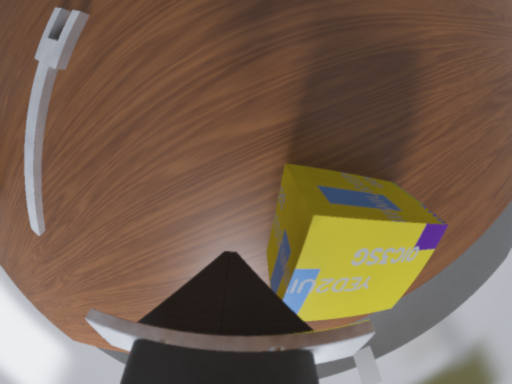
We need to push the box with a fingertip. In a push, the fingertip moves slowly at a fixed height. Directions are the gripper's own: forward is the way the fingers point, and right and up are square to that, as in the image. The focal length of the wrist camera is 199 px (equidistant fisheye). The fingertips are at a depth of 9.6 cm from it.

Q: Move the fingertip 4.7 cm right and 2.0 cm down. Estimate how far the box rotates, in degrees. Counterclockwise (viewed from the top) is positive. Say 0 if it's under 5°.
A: 15

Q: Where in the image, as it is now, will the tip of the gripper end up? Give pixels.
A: [314, 278]

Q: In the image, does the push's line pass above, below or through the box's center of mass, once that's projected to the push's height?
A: Below it
